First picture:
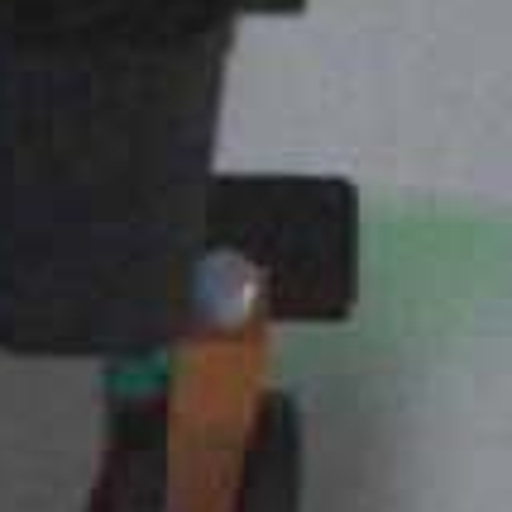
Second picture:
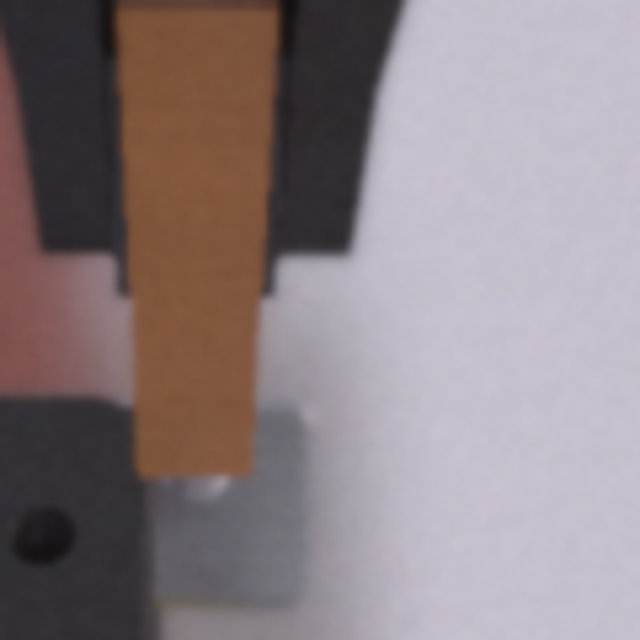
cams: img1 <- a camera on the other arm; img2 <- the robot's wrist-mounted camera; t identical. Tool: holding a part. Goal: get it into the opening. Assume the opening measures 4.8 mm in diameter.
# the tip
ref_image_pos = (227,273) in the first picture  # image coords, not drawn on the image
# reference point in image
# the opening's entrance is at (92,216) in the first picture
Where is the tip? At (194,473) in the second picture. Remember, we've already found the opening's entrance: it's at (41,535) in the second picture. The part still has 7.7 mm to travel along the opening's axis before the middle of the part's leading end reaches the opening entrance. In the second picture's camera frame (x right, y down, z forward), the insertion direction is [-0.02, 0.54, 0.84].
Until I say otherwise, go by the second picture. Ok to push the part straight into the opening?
No. Move the part 1.06 cm to the left. Then push it straight in.
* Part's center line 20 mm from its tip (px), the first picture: (209,383)
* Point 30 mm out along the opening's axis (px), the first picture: (89,389)
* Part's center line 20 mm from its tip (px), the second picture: (196,293)
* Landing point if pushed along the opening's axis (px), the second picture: (194,530)
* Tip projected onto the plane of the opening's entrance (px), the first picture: (235,223)
